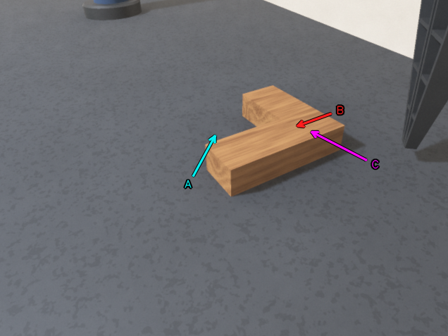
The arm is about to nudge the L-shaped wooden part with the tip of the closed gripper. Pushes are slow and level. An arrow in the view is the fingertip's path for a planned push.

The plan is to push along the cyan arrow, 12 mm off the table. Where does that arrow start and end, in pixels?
From (193, 175) to (214, 136)

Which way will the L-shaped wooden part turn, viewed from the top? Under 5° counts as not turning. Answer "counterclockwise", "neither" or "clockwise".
clockwise
